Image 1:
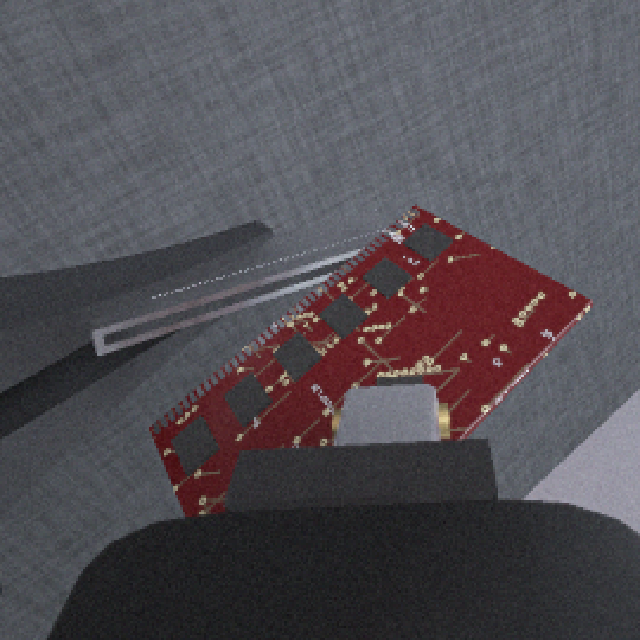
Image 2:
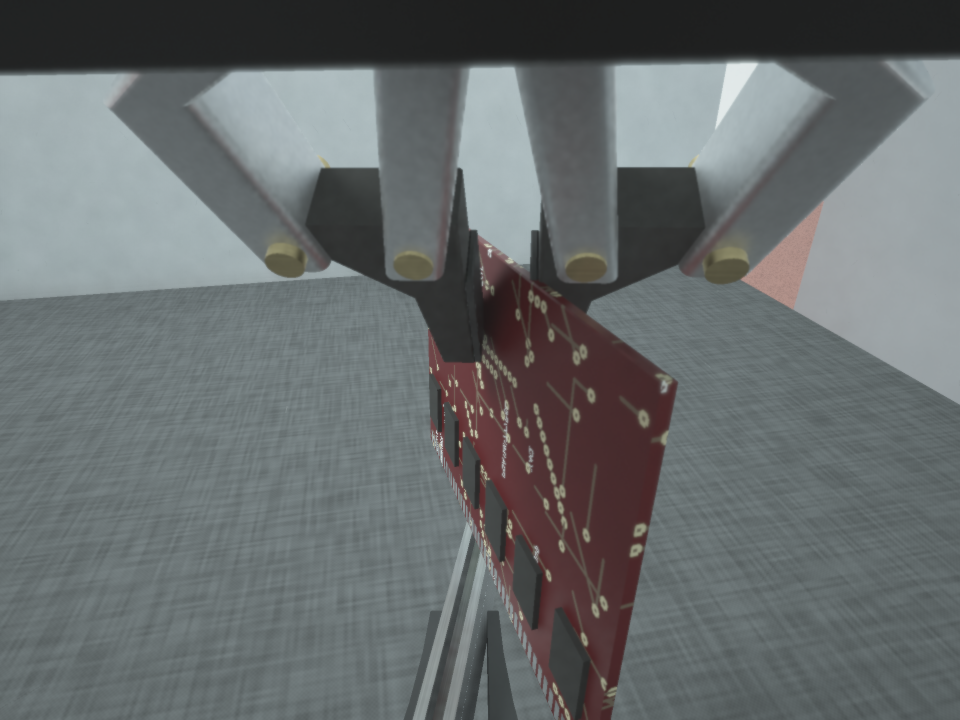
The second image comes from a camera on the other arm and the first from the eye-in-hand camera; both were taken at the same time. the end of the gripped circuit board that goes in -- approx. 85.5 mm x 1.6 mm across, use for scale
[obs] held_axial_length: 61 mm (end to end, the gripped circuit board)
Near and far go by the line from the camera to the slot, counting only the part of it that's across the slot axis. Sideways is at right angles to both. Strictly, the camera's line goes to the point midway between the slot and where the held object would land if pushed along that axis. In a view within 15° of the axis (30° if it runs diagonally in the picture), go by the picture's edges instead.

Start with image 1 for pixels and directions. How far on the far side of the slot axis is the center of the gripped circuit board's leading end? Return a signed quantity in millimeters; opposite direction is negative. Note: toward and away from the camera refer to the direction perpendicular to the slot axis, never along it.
3

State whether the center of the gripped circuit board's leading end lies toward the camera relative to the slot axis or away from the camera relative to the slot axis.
away

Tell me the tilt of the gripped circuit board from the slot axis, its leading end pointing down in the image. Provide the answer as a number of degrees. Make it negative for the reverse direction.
-2.7

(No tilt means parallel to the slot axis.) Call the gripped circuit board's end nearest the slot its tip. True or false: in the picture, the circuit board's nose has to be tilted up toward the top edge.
False

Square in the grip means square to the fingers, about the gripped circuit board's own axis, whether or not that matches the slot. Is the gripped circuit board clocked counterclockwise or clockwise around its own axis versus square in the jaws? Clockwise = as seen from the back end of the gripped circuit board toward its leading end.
counterclockwise

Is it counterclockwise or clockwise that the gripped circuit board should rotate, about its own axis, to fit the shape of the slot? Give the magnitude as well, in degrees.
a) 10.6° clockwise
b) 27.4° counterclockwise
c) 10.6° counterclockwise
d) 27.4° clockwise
d

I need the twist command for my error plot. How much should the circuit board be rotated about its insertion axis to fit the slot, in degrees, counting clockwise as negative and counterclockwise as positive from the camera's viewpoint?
-27.4°

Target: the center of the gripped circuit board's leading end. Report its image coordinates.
(294, 308)

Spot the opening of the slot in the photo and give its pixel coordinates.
(282, 284)

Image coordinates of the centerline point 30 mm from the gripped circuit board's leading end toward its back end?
(354, 369)

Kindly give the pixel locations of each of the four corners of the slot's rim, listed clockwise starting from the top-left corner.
(107, 334), (410, 238), (410, 247), (109, 344)

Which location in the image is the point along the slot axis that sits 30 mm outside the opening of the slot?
(342, 334)

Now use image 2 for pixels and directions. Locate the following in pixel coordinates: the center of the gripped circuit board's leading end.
(486, 556)

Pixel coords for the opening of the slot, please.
(467, 579)

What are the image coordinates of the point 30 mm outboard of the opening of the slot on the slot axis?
(464, 453)

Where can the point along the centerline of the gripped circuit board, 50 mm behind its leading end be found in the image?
(494, 319)

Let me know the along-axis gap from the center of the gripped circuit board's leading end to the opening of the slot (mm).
7 mm

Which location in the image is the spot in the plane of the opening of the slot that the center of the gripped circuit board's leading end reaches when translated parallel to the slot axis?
(486, 582)

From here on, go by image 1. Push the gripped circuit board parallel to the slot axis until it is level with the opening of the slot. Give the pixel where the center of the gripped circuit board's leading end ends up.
(283, 297)
